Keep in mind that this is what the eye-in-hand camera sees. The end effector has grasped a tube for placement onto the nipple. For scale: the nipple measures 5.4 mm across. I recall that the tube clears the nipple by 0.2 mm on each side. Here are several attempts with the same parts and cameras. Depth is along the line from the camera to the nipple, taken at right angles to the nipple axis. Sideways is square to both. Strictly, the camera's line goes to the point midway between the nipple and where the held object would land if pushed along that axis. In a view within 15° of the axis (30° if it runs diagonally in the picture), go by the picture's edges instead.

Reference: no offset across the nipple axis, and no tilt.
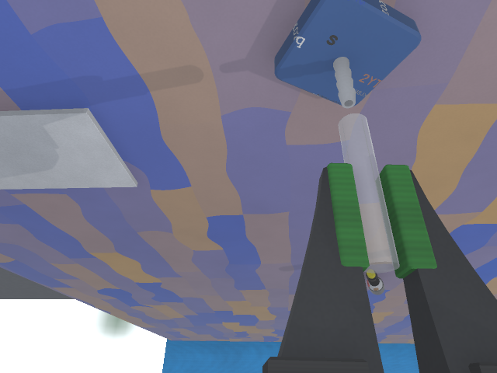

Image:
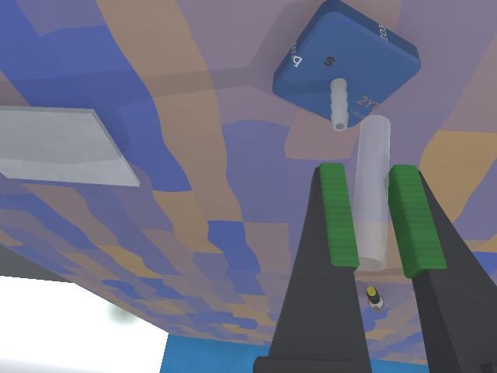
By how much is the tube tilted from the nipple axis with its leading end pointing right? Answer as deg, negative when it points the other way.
7
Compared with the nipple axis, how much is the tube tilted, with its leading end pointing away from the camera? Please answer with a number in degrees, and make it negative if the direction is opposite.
2
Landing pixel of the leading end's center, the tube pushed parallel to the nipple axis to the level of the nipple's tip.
(375, 122)

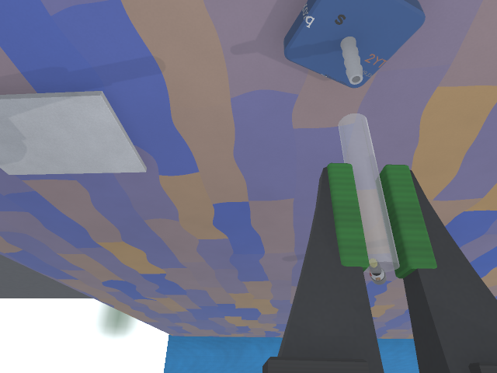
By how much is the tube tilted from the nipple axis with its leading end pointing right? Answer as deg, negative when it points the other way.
0
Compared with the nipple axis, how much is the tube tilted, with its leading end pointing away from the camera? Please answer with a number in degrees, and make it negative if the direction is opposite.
0
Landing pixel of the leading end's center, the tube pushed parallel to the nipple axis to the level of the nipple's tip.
(344, 80)

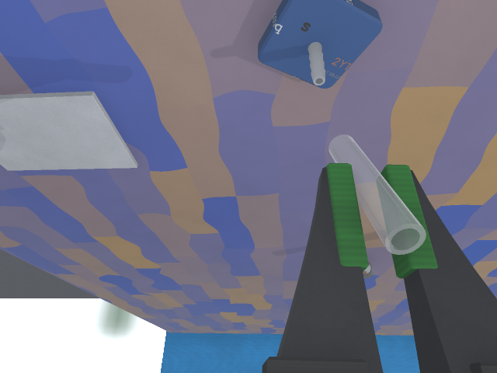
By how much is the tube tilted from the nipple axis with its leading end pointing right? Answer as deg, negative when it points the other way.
-12
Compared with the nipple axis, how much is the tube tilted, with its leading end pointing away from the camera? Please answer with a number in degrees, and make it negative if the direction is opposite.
24
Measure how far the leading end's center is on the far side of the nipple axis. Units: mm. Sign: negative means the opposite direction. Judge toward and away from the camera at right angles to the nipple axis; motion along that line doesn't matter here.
1.7
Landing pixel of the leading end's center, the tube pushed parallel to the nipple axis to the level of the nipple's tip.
(331, 82)

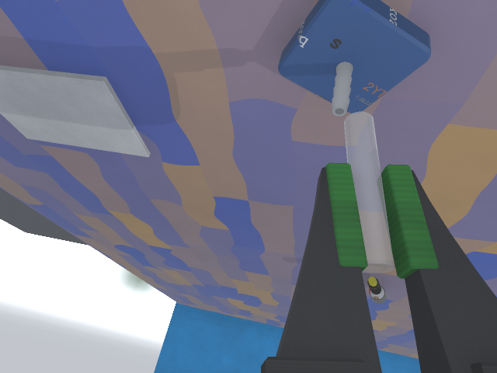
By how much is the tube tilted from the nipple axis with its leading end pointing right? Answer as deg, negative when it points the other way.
-8
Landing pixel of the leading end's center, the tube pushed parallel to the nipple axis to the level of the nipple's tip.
(359, 112)

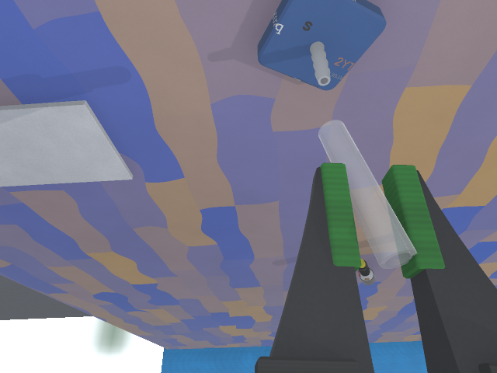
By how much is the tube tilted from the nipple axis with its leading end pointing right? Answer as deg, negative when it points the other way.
-11
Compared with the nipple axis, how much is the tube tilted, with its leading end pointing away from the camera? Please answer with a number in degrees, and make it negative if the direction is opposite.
3
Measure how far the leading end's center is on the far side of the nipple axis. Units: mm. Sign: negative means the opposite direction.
-1.4
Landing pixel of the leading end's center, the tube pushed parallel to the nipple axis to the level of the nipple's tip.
(320, 78)
